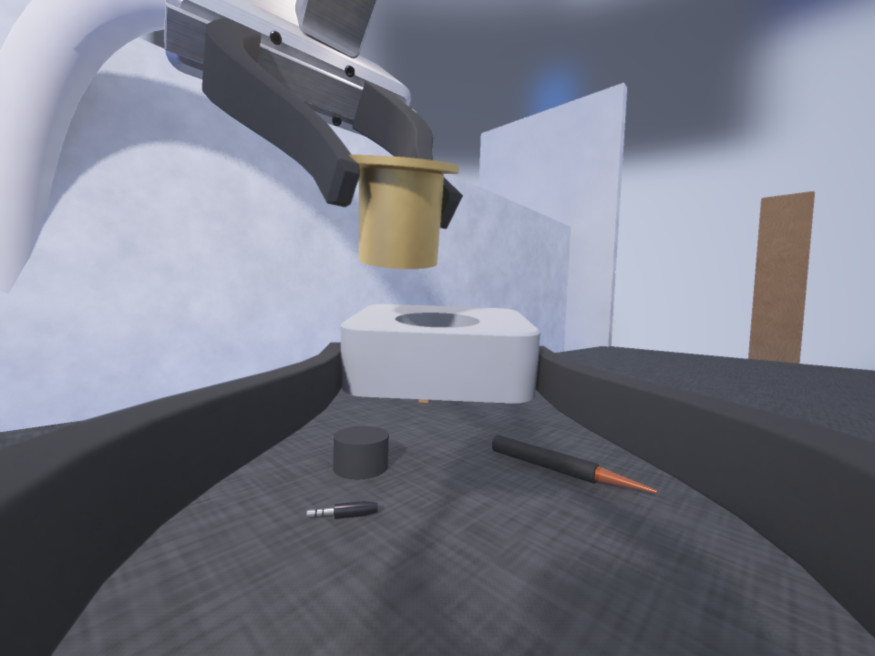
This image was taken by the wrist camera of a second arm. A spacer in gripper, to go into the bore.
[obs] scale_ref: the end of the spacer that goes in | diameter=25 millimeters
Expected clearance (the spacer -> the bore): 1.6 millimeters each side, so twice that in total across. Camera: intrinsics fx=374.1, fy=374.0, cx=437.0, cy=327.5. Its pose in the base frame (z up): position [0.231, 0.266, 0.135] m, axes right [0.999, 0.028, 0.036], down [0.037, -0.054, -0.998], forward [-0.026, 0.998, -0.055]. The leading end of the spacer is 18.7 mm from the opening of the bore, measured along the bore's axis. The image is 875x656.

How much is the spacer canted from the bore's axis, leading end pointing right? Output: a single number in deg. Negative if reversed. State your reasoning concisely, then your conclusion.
Leading end at (398, 261)
20 mm back along its center line: (400, 194)
If it were straight, that would be at (399, 195)
The difference has a component of 2.3 px right
At about 3.29 px/mm, that's 2.3 / 3.29 = 0.7 mm
Its back end leans asin(0.7 / 20) = 2° that way, so its leading end points left
So: -2
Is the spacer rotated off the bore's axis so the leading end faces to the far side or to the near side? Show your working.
If it were straight, the spacer would be seen about 89° from end-on
It's seen about 80° from end-on
Its back end leans 89 - 80 = 9° to the near side, so its leading end points to the far side
So: Far side
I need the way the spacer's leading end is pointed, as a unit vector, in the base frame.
[-0.05, 0.29, -0.96]
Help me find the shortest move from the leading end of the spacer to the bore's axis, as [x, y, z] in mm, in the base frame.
[13.0, 1.3, 0.2]
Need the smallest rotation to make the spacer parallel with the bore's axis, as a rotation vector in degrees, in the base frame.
[-9, -3, 0]
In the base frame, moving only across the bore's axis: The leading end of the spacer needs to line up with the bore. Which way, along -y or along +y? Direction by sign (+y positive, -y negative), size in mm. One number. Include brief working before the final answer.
Move right ≈ 13.1 mm, along [1.00, 0.08, 0.01]
Move to the far side ≈ 0.3 mm, along [-0.08, 0.99, 0.14]
y: 13.1 × 0.08 + 0.3 × 0.99 = 1.3 mm
So: 1.3
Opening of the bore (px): (437, 319)
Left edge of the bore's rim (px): (394, 318)
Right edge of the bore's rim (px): (479, 320)
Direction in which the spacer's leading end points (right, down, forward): [-0.07, 0.94, 0.34]
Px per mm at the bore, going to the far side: 0.5
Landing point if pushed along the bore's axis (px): (397, 318)
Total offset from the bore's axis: 13.1 mm
